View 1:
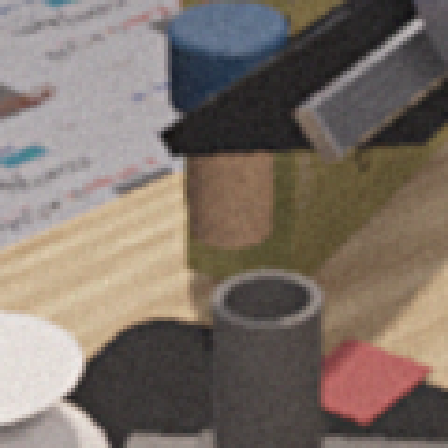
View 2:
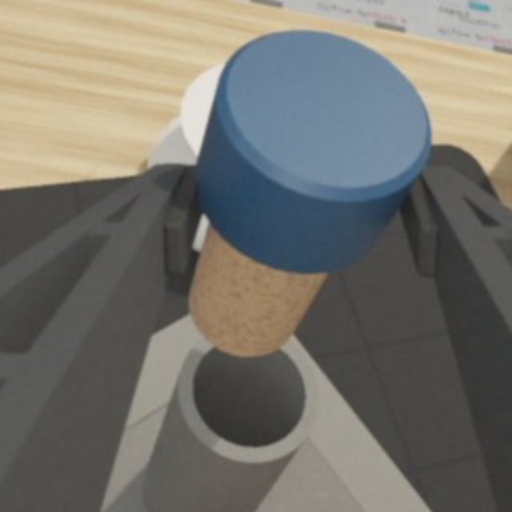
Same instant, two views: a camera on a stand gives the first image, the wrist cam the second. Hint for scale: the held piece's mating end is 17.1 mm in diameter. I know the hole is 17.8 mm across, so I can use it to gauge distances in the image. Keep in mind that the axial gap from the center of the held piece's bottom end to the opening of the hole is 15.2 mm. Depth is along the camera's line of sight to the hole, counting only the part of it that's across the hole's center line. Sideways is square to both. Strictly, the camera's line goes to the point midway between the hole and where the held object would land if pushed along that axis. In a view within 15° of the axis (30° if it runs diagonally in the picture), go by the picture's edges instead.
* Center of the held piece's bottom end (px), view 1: (230, 228)
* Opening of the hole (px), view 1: (267, 298)
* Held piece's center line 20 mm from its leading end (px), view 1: (229, 137)
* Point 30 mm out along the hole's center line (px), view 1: (266, 164)
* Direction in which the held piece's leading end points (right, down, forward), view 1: [-0.02, 0.95, 0.31]
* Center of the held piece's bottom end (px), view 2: (244, 304)
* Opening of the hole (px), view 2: (249, 390)
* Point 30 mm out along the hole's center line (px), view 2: (298, 294)
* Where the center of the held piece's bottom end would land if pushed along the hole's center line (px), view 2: (224, 351)
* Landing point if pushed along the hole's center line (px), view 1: (231, 295)
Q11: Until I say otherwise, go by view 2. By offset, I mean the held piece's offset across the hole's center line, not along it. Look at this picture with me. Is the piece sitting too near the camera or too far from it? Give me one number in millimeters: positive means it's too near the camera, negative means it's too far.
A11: -4 mm
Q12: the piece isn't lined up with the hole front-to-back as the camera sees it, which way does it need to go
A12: forward, toward the camera
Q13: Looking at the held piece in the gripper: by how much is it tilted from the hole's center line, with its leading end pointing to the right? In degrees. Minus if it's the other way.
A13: 0
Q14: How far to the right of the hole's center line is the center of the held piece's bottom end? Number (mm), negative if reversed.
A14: -6
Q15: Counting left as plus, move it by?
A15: -6 mm
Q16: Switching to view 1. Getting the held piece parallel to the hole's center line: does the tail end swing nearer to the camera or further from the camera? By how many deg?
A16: 0°
